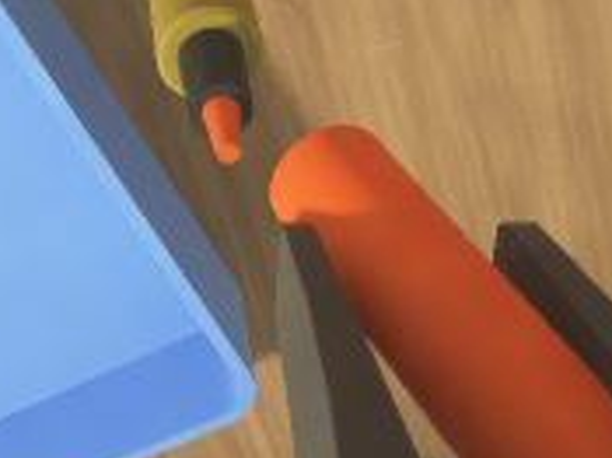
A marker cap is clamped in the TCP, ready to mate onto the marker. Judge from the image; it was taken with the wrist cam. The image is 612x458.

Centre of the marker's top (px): [228, 153]
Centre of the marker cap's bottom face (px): [326, 177]
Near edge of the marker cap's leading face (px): [317, 128]
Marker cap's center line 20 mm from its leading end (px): [438, 312]
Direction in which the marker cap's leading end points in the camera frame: [-0.29, -0.51, 0.81]
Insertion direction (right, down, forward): [-0.01, -0.54, 0.84]
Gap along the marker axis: 3.9 mm
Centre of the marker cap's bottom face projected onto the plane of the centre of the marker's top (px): [320, 153]
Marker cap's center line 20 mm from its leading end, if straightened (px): [367, 319]
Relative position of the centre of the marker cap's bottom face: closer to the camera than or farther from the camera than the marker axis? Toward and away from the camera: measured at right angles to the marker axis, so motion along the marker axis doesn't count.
Farther
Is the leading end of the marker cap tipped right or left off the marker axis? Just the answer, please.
Left
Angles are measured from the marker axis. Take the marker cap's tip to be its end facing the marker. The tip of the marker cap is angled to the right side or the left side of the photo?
It is angled to the left side.
